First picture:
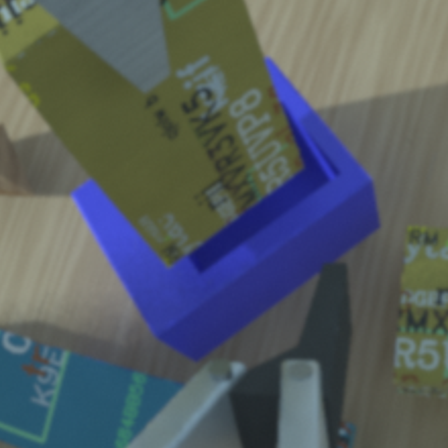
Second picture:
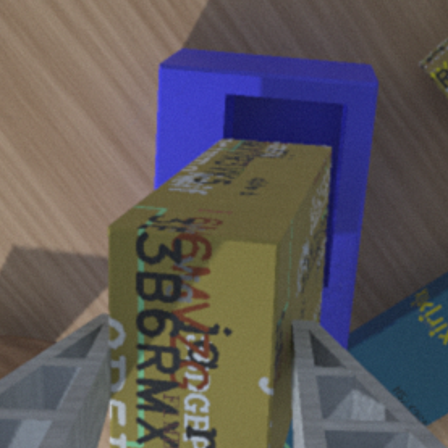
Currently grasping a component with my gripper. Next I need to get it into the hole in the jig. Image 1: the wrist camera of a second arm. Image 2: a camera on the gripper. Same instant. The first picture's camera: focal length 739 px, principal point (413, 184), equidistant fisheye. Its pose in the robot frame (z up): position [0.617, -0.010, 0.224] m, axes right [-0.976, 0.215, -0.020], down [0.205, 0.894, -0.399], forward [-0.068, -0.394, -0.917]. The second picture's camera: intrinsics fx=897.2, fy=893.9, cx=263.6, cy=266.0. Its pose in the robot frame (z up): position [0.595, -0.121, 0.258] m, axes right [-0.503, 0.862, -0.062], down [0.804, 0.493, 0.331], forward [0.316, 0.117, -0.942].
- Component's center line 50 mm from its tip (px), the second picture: (232, 298)

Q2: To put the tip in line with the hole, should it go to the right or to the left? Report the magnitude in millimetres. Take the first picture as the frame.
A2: Right, 6 mm
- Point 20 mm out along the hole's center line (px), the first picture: (224, 152)
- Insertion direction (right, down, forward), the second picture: [0.06, -0.33, 0.94]
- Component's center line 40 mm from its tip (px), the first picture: (160, 98)
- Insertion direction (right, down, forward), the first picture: [0.02, 0.40, 0.92]

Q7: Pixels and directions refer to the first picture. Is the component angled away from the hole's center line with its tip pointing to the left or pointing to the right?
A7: Right

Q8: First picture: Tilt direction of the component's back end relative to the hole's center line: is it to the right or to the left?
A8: Left
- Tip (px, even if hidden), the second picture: (272, 232)
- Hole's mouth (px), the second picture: (278, 193)

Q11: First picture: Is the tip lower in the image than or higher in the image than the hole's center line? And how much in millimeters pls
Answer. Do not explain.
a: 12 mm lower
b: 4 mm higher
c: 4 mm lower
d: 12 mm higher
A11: c

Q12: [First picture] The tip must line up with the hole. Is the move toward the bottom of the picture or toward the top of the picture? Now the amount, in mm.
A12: Up, 4 mm

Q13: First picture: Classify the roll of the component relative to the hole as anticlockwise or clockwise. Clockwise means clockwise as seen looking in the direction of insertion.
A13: Anticlockwise

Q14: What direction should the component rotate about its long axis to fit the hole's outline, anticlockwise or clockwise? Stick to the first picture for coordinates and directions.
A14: Clockwise
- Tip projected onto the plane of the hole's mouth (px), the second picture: (274, 221)
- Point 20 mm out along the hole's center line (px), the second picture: (274, 215)

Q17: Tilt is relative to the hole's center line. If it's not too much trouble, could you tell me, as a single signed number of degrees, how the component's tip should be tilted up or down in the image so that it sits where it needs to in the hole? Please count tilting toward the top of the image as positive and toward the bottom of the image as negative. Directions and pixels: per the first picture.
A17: +6°

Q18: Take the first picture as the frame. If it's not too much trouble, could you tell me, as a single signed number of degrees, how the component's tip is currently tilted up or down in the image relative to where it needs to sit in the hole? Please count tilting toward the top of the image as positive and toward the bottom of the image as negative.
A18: -6°
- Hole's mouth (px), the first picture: (241, 184)
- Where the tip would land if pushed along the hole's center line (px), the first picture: (219, 198)
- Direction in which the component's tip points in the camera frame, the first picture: [0.06, 0.49, 0.87]
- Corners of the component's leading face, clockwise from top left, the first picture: (125, 201), (250, 111), (301, 168), (169, 266)
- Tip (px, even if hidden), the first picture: (211, 185)
